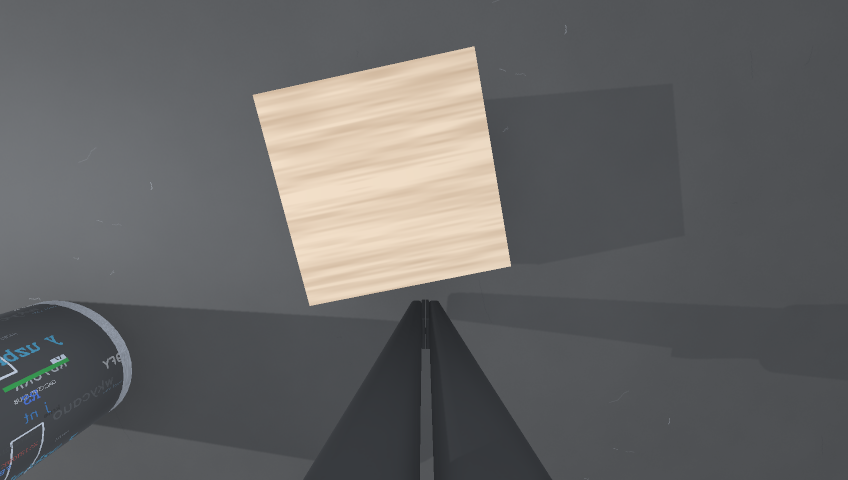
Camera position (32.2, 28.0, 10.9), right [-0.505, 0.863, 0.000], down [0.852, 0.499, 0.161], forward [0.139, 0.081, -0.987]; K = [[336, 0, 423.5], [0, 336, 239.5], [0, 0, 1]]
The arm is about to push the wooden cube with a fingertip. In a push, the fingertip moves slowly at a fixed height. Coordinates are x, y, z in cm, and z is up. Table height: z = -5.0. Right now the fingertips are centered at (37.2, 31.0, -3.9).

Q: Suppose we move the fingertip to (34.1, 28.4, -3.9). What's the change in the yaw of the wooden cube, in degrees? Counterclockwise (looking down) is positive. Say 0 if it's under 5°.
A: 0
